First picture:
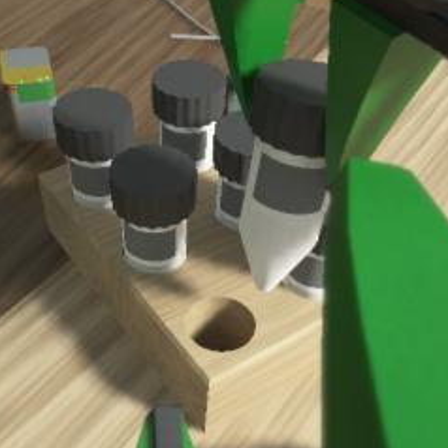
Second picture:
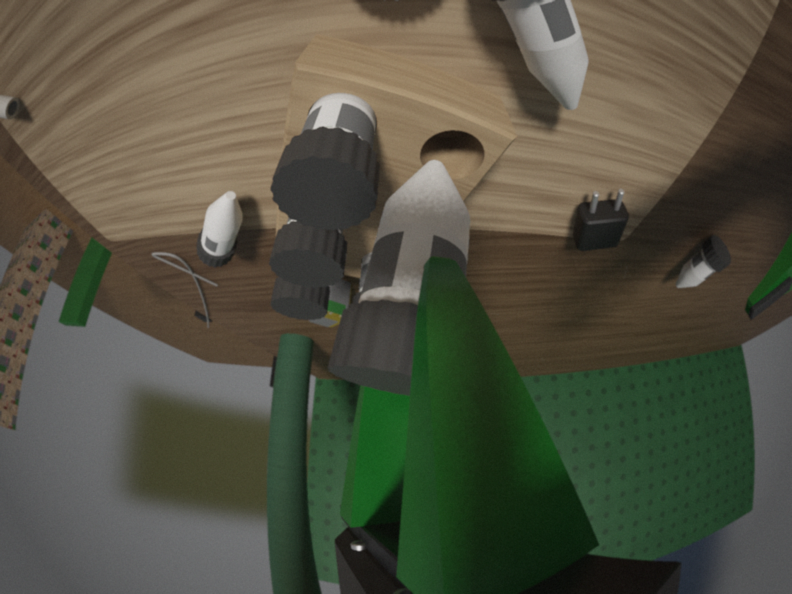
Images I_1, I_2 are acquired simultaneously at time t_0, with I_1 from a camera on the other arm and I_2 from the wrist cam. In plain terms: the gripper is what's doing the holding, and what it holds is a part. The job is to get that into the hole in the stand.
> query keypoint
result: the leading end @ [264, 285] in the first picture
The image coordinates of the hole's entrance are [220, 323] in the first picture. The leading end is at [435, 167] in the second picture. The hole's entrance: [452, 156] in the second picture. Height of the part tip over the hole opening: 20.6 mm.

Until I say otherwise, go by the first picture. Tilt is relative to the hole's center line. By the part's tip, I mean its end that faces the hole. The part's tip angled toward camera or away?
toward

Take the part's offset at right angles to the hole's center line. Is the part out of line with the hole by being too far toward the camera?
No

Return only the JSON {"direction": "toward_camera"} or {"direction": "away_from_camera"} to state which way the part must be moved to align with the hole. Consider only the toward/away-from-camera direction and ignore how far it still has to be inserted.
{"direction": "toward_camera"}
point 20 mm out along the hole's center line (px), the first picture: [223, 288]
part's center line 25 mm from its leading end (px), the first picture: [278, 227]
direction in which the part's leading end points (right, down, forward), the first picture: [-0.12, 0.72, 0.69]
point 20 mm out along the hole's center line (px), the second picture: [457, 189]
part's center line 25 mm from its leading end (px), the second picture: [426, 221]
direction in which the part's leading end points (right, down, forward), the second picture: [0.19, -0.89, 0.41]
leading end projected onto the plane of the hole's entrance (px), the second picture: [432, 133]
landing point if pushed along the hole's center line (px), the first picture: [257, 321]
